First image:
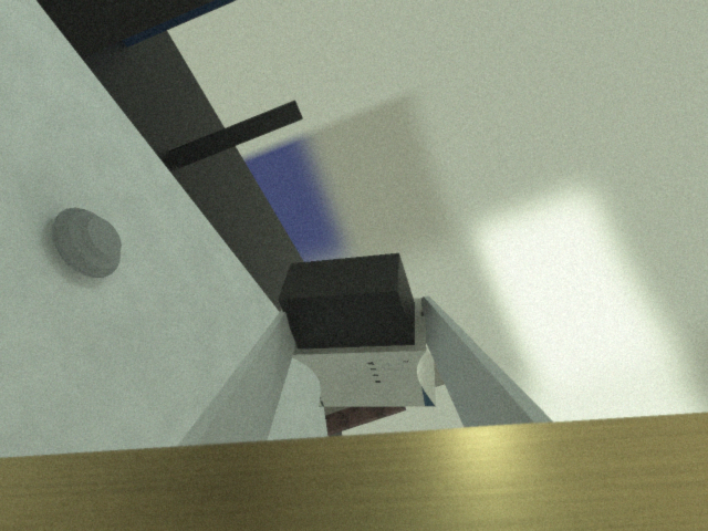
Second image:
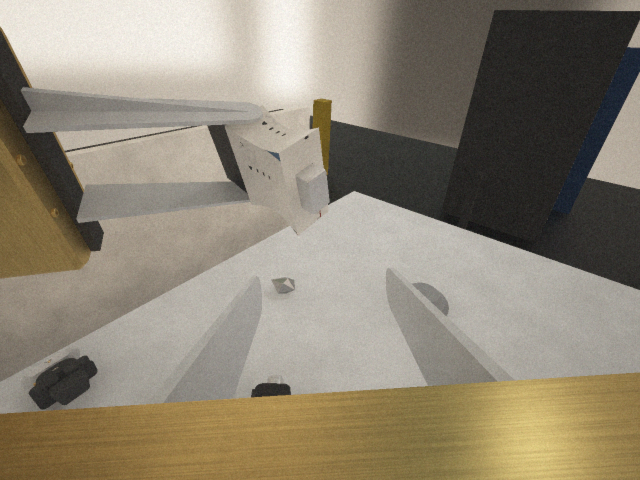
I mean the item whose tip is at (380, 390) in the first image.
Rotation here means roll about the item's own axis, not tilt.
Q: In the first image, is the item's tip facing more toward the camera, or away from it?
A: Away

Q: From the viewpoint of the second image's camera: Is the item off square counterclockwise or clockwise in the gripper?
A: Counterclockwise

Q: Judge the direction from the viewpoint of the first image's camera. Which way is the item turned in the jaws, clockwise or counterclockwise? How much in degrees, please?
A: 9° clockwise

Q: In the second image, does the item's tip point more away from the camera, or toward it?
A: Toward
